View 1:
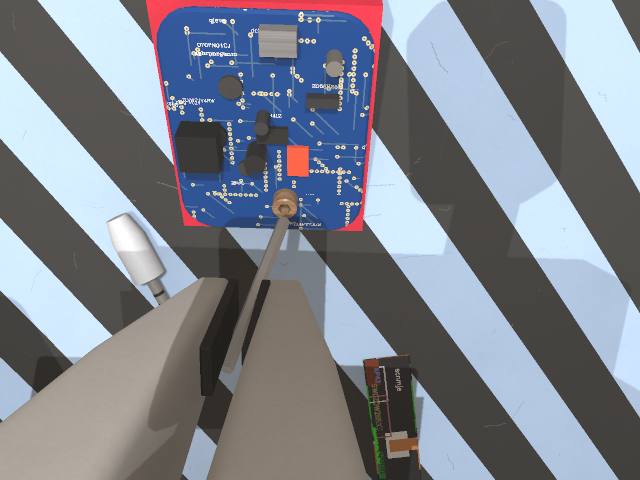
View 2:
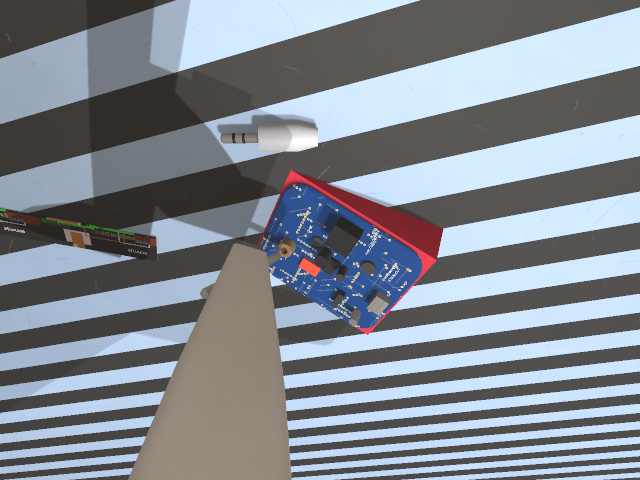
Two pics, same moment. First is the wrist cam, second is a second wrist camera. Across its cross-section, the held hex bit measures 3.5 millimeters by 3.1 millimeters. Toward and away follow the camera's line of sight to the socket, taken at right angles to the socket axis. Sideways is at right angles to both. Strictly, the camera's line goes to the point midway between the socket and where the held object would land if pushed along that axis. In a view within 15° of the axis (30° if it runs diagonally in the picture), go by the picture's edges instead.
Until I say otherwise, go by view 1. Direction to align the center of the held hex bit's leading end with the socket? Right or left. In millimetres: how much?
Left, 0.2 mm
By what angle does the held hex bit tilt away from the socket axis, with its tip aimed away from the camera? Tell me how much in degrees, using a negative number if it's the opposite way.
-12
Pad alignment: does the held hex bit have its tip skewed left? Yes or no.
No
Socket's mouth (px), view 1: (284, 209)
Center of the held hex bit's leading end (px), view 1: (284, 220)
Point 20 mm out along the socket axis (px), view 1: (279, 257)
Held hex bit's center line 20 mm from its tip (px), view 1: (261, 277)
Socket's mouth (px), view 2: (283, 250)
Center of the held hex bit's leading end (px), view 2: (278, 255)
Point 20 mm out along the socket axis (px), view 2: (261, 277)
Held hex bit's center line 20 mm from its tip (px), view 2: (252, 269)
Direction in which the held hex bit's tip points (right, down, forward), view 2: [0.39, -0.23, 0.89]
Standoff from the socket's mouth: 4.2 mm
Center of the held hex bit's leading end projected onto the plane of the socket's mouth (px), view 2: (282, 250)
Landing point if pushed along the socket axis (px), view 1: (285, 210)
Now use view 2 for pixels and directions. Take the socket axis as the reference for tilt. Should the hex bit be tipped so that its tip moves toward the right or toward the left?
Its tip should move toward the left.
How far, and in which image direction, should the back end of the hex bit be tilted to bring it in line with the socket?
12° to the right
